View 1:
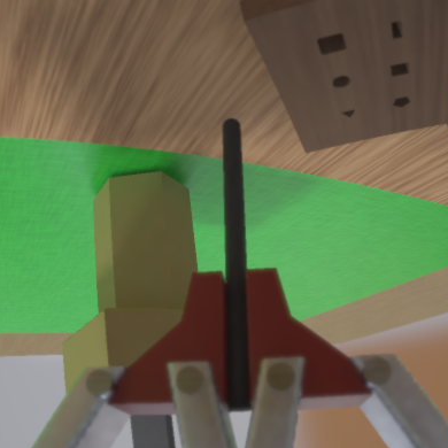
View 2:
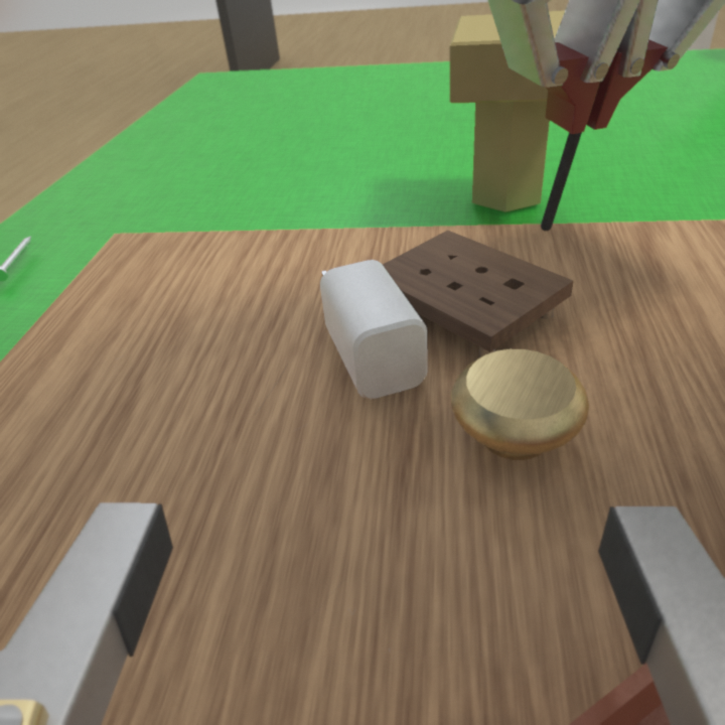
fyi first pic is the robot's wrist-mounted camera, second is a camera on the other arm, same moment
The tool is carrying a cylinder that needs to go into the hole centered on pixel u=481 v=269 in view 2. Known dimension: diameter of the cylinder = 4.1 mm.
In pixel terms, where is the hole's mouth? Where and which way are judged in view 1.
(341, 82)
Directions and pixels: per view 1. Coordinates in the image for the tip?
(231, 120)
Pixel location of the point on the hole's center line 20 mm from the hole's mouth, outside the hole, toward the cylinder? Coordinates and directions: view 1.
(362, 153)
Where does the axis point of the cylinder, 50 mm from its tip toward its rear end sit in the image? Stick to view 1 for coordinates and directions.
(238, 337)
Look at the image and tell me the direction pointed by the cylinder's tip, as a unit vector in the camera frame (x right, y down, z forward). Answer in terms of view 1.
[-0.02, -0.95, 0.32]
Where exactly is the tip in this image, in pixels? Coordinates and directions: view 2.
(544, 230)
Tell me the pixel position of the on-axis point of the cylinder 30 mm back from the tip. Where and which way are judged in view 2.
(569, 152)
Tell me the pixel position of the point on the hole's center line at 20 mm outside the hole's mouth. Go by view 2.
(484, 218)
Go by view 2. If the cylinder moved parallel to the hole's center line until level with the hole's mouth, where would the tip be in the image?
(542, 249)
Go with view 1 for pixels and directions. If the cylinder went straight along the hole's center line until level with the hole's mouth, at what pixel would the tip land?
(226, 93)
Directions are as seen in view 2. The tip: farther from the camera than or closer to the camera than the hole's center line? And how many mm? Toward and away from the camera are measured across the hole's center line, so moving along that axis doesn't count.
Farther, 16.8 mm
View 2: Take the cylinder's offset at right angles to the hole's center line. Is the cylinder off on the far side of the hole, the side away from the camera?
Yes
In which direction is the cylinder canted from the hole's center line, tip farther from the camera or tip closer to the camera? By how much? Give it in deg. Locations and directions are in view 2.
Farther, 3 deg
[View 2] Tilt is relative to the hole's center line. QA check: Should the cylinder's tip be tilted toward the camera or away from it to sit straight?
The tip should be tilted 3° toward the camera.
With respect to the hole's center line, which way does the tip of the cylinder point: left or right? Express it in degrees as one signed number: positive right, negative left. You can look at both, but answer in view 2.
-9
